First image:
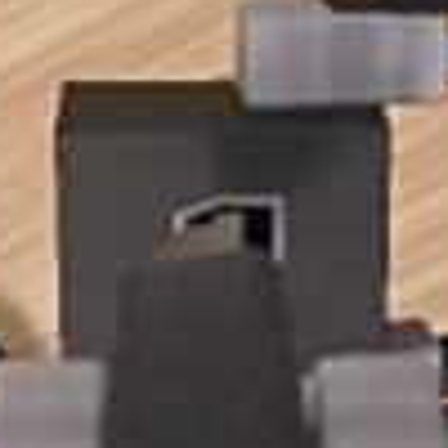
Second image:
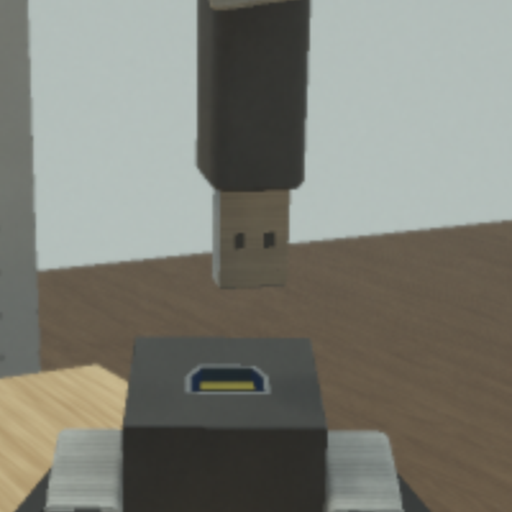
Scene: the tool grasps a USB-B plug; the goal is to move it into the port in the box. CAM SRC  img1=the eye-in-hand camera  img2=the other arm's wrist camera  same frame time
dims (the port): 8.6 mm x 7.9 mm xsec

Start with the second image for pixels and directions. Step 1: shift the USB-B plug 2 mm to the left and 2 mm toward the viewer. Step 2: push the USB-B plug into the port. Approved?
No. Twist the USB-B plug 10.8 degrees clockwise, as seen from its back end. Then make that move, and guide it straight in.
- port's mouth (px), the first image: (229, 251)
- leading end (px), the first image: (203, 271)
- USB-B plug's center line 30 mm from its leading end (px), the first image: (209, 402)
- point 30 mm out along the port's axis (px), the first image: (238, 371)
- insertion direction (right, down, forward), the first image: [-0.02, -0.32, 0.95]
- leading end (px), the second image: (246, 278)
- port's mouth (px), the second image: (227, 379)
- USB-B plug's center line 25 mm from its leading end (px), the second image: (251, 62)
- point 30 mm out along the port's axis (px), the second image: (231, 128)
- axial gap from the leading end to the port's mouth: 12 mm
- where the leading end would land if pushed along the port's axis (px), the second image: (244, 372)
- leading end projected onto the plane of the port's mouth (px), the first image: (202, 228)
